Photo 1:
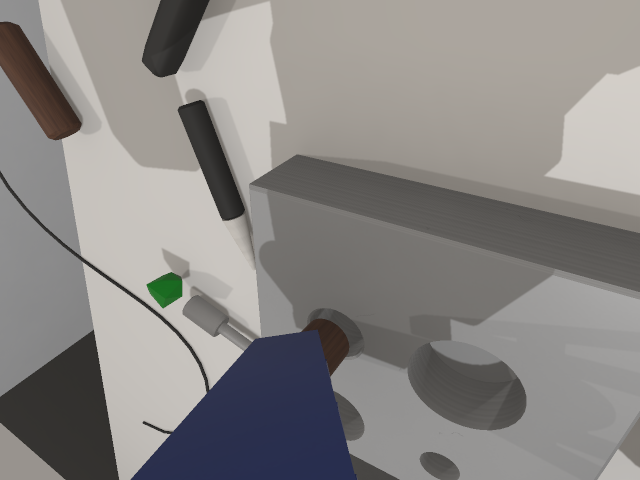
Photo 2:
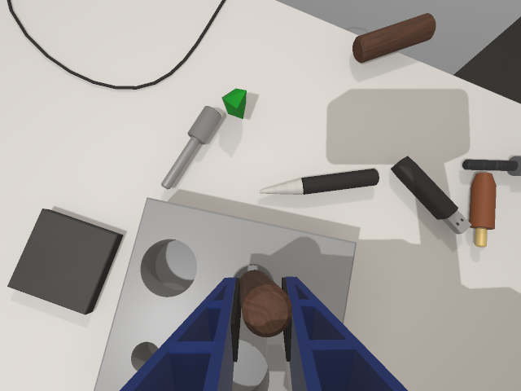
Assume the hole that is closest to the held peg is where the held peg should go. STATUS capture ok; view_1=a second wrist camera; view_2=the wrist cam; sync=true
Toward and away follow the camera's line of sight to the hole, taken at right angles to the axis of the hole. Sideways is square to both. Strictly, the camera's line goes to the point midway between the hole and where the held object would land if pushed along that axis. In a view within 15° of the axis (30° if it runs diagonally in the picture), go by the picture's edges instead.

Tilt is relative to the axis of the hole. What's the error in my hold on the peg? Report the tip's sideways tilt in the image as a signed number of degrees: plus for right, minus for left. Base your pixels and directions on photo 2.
-6°
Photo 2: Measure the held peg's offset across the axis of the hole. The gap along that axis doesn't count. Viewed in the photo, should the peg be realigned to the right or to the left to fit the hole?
Left
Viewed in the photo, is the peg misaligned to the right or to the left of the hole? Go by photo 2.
Right
